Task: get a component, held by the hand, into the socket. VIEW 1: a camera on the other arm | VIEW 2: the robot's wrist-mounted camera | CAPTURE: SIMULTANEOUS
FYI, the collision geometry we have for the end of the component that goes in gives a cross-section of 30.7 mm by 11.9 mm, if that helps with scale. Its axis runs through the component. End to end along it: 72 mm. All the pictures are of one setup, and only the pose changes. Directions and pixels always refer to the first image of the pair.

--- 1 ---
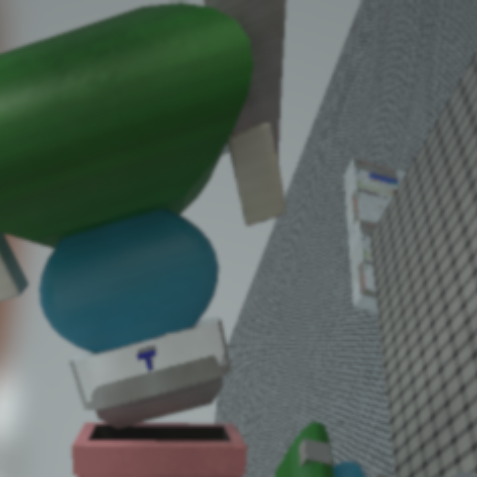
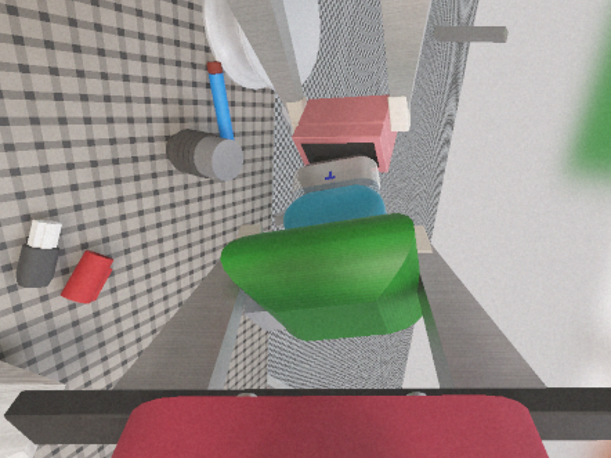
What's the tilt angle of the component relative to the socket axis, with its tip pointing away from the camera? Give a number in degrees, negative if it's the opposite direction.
1

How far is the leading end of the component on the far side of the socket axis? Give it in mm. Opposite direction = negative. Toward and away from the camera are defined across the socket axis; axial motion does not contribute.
1.9
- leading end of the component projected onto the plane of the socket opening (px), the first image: (164, 430)

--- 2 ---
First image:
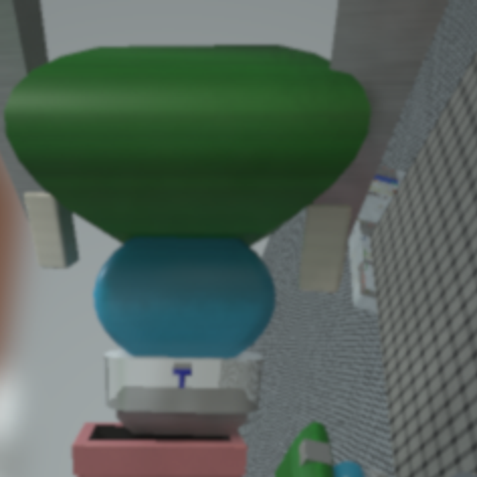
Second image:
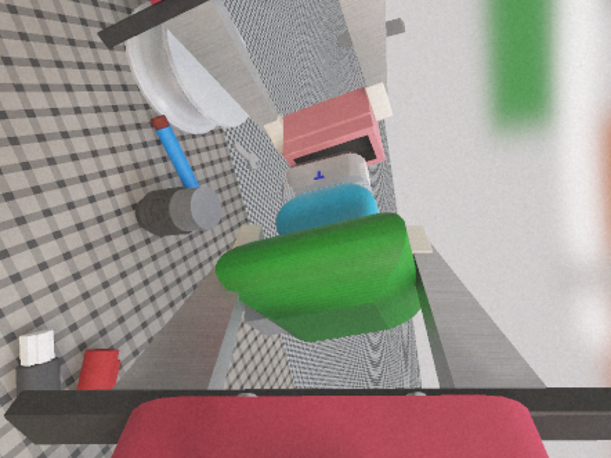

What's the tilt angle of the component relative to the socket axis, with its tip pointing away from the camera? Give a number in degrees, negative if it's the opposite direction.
0

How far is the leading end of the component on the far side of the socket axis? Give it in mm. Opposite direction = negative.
0.5
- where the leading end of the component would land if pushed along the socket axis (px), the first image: (181, 432)

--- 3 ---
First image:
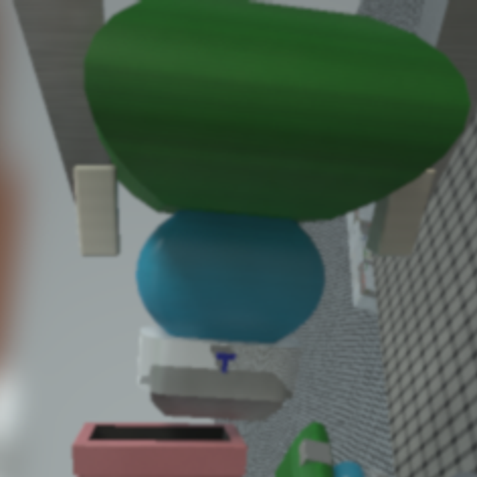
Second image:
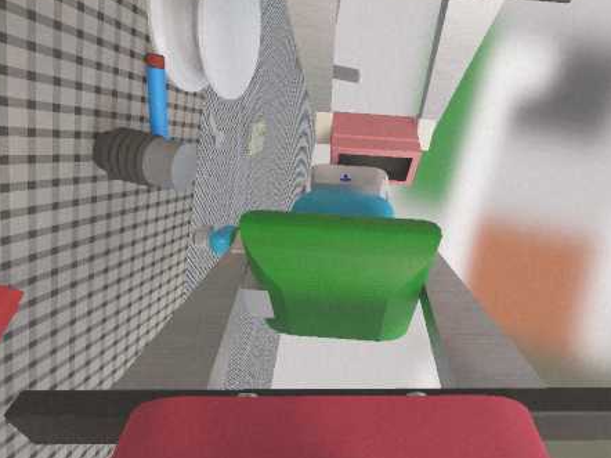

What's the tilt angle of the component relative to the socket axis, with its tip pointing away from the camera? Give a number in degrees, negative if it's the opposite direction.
5

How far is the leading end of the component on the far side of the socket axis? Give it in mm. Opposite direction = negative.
-0.1
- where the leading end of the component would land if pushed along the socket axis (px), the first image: (210, 433)

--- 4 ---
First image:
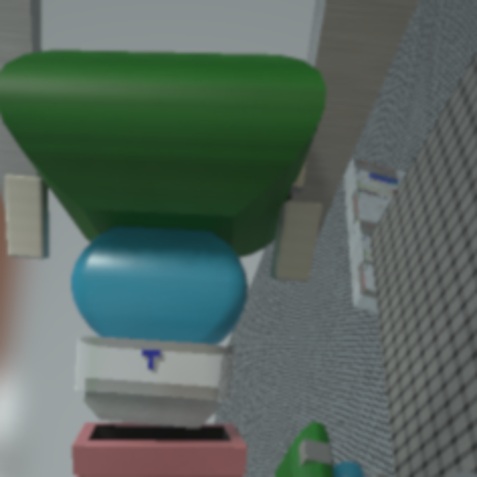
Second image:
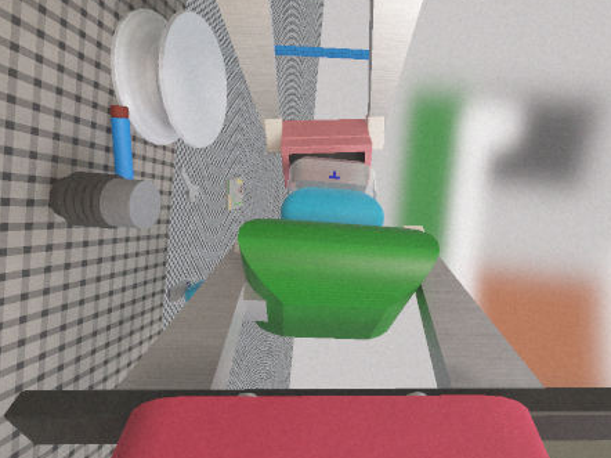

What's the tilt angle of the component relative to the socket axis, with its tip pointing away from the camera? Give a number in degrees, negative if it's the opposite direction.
-13

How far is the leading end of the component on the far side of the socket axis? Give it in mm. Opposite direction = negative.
-2.3
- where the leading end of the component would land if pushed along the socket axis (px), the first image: (151, 435)

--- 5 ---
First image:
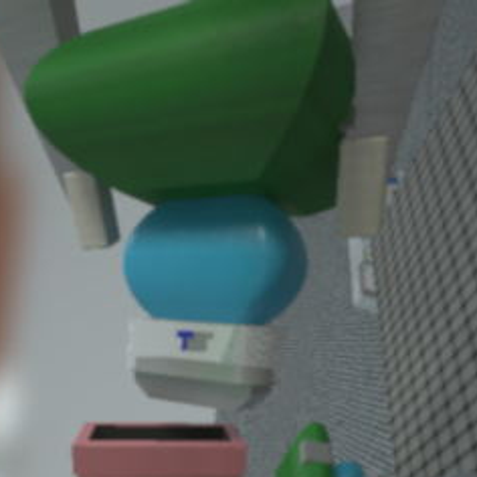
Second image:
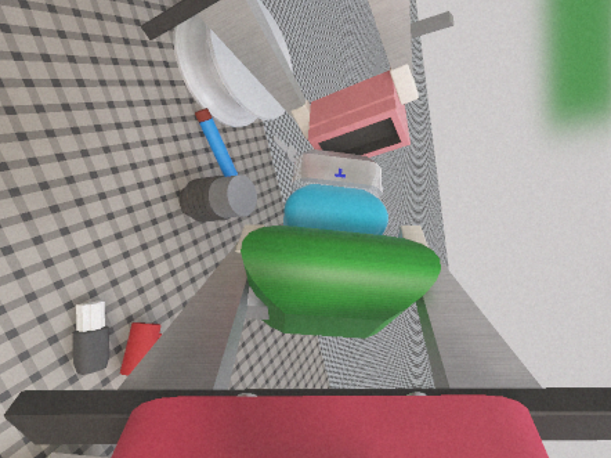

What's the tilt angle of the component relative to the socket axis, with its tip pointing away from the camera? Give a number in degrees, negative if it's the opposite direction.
-4

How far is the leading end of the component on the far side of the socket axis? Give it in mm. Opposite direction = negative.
-1.6
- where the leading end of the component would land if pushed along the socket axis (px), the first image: (198, 435)

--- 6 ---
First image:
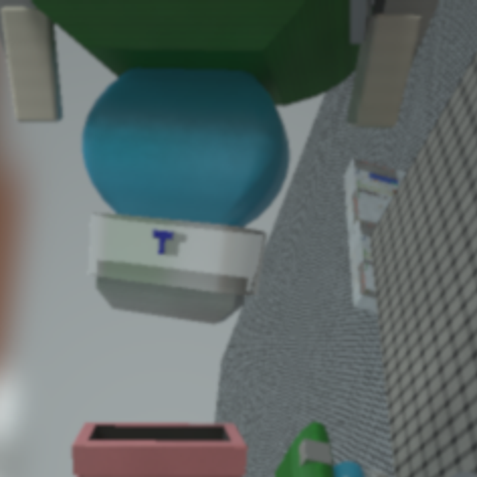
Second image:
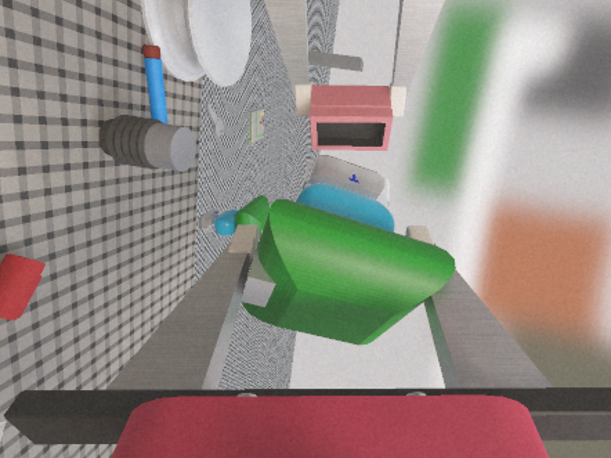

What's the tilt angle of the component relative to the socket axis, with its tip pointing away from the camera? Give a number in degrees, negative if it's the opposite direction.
3

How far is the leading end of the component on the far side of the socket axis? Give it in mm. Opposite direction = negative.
-2.9
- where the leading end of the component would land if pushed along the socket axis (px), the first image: (167, 436)
